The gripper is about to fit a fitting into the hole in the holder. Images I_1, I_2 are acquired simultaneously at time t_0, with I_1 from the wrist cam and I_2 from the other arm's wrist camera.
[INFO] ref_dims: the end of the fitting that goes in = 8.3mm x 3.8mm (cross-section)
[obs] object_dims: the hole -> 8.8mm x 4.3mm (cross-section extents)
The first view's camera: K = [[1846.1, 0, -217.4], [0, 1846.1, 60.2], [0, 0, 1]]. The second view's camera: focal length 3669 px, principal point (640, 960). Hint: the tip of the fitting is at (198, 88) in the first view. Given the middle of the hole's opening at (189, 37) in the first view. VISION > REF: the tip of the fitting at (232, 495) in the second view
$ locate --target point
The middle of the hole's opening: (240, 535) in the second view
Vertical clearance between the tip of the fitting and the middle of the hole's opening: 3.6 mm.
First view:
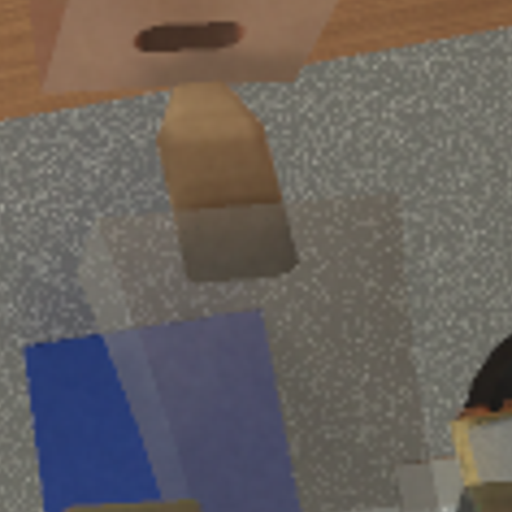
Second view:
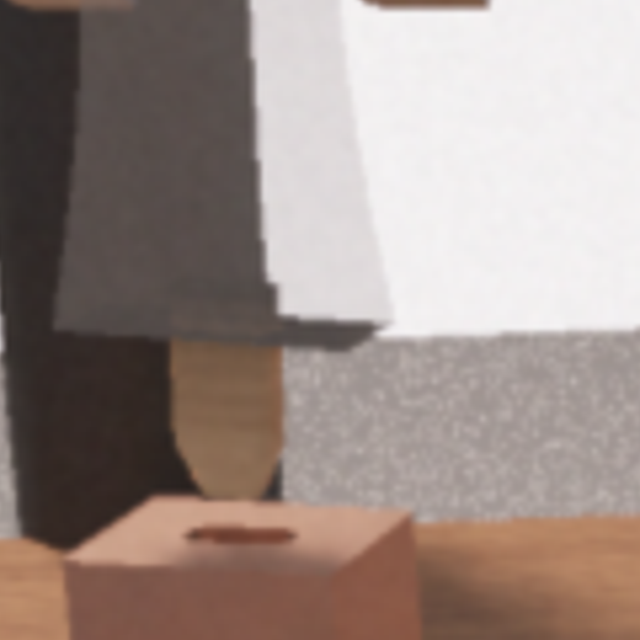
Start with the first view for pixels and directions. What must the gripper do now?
Tilt the fitting's tail end 2.3° left, pivoting on its leading end. Move the fitting 2.0 mm to the near side. Then guide it straight in.

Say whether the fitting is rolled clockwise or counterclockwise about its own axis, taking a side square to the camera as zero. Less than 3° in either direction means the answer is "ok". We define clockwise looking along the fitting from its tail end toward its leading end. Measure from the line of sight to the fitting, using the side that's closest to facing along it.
Clockwise

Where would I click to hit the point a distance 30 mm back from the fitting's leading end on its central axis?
(288, 460)

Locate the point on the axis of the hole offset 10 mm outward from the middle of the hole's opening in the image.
(211, 152)

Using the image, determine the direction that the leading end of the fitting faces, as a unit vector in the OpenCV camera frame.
[-0.10, -0.86, 0.50]

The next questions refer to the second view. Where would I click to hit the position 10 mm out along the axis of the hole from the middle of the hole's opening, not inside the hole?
(228, 402)

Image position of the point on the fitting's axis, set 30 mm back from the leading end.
(214, 77)

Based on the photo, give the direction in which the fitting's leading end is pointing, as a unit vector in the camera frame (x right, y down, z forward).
[0.00, 0.92, 0.38]

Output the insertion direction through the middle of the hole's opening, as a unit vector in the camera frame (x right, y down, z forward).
[0.04, 0.92, 0.39]

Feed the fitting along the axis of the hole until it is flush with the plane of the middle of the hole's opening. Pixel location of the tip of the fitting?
(236, 542)

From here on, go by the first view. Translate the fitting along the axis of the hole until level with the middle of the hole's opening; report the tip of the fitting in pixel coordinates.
(191, 48)
